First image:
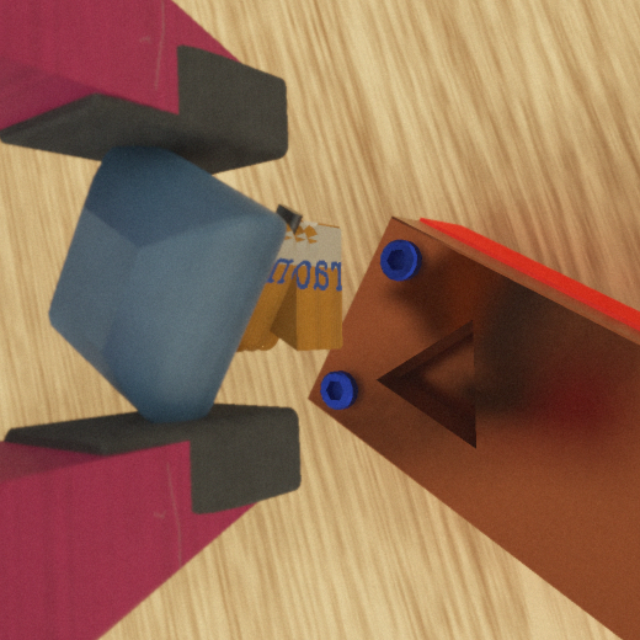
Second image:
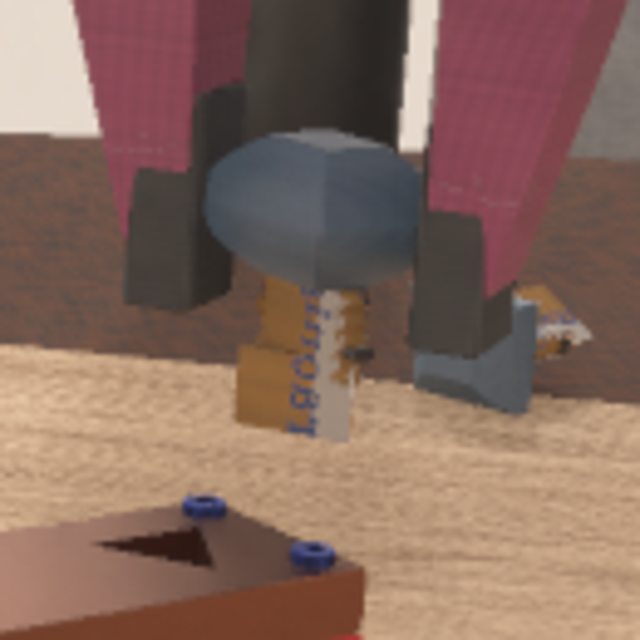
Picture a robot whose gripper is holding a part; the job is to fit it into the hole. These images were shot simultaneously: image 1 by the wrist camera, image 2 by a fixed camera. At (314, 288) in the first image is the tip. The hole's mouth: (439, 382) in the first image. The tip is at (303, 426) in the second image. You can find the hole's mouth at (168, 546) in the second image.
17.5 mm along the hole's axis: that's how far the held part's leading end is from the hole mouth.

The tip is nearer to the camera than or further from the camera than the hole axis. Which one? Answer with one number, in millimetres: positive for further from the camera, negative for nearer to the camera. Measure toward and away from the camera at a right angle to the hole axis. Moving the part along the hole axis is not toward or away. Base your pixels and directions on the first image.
+10.1
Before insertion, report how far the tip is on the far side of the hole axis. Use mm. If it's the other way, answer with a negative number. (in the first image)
+10.1
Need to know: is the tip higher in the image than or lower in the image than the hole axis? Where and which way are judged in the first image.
Higher
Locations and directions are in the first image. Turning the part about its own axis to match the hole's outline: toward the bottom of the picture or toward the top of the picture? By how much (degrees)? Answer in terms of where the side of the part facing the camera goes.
1° up
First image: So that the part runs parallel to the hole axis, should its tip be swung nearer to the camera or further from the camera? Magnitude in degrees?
0°
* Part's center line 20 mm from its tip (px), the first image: (223, 284)
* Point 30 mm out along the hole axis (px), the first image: (329, 400)
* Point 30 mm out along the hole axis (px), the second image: (184, 337)
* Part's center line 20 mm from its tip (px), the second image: (316, 287)
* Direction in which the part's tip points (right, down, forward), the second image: [-0.09, 0.97, 0.20]
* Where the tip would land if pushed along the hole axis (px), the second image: (293, 545)
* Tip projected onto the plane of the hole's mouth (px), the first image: (375, 291)
